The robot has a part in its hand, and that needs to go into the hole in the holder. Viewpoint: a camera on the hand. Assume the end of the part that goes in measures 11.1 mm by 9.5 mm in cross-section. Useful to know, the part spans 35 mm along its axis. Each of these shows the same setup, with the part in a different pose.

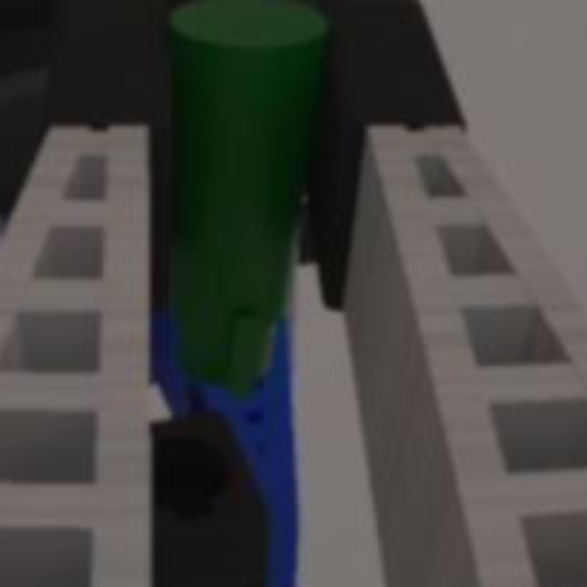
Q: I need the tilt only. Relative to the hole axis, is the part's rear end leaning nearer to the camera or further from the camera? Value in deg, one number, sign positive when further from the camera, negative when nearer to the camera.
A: 1
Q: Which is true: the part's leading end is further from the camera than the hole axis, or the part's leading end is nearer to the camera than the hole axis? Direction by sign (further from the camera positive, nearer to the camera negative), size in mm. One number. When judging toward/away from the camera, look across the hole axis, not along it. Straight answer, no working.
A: 5.1
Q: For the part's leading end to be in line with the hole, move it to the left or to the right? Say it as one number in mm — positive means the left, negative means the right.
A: 4.4
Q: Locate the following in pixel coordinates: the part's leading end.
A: [222, 358]

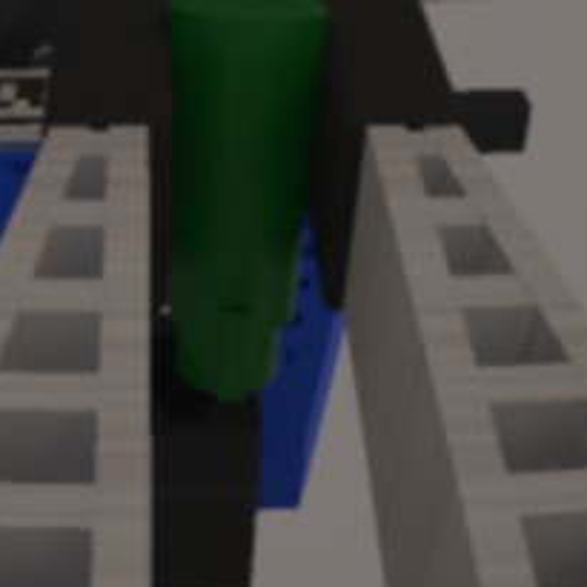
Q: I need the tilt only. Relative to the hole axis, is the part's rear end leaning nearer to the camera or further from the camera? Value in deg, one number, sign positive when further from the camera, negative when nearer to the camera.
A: 17
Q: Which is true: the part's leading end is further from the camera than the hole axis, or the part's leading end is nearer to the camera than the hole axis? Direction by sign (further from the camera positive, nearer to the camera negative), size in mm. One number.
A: -1.4
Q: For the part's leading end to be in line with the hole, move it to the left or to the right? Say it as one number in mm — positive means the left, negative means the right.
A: 4.1
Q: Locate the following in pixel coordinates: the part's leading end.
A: [226, 370]

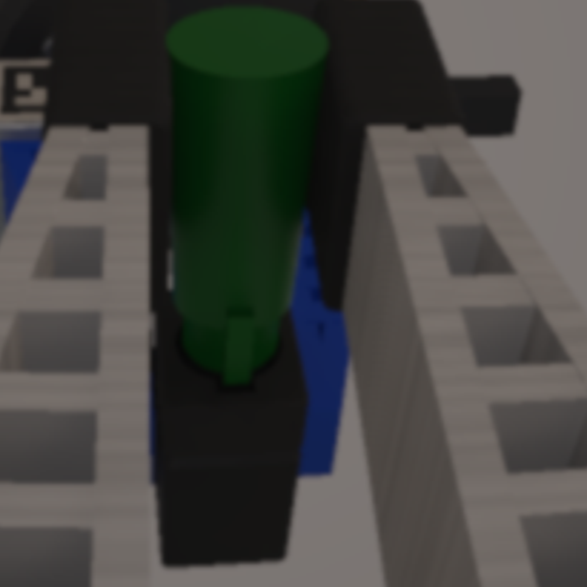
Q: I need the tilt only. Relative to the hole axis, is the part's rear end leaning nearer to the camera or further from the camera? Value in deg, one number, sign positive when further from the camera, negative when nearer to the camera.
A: 0
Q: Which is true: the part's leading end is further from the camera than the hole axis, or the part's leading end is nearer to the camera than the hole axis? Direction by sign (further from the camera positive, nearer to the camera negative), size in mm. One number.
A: 0.1
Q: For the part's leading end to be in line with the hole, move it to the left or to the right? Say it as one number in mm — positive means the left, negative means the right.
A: 0.1
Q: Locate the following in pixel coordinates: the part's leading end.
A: [229, 340]

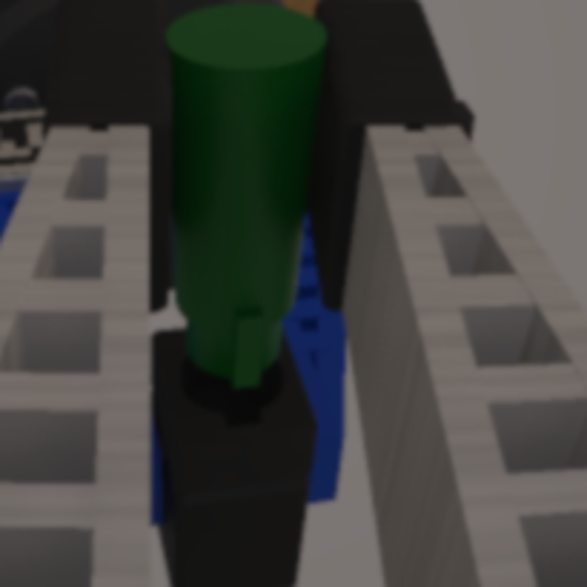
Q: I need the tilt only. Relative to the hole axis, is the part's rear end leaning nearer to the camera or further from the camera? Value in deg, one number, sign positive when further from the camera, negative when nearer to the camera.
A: 0
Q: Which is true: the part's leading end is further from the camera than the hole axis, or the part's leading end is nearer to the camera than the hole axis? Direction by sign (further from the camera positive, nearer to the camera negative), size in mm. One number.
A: 0.1
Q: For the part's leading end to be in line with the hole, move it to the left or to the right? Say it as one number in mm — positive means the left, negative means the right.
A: 0.0
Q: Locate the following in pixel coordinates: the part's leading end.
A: [232, 346]

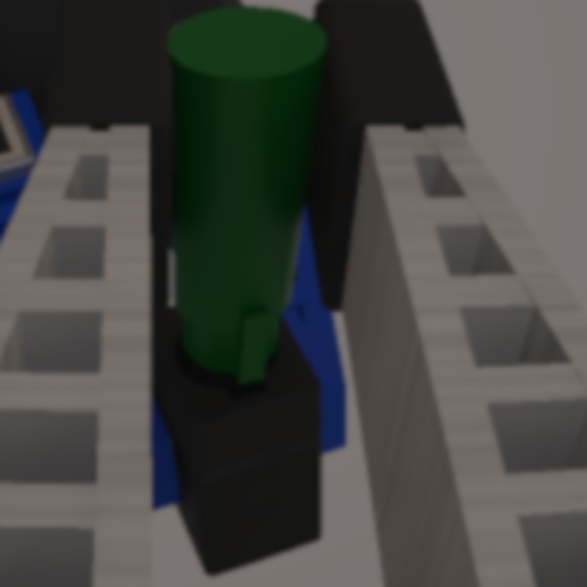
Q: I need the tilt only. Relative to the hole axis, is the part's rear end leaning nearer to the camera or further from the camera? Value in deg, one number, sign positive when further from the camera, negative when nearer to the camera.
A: 1
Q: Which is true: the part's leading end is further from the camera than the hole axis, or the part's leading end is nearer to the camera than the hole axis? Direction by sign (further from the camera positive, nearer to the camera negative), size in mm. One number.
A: -0.4
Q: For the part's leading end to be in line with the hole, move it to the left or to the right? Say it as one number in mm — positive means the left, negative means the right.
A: 0.4
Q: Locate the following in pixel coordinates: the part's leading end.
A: [229, 340]

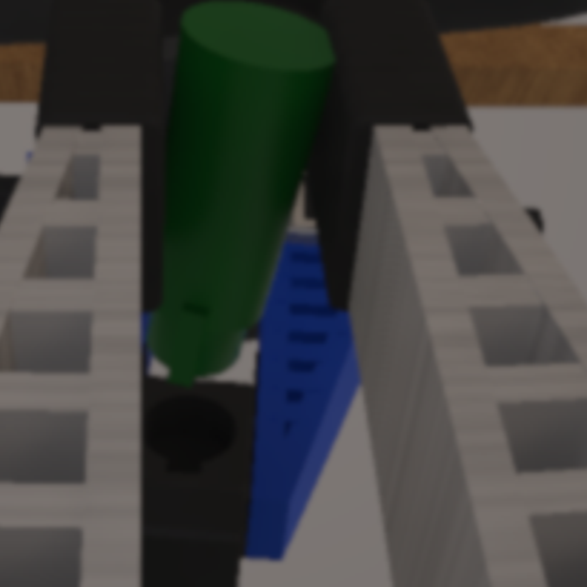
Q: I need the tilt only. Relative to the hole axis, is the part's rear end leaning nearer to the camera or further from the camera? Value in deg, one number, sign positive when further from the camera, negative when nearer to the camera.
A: 0
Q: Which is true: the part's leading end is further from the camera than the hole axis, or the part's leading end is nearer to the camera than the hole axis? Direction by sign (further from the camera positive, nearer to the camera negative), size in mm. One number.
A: -5.8
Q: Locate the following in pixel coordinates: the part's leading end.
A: [193, 346]
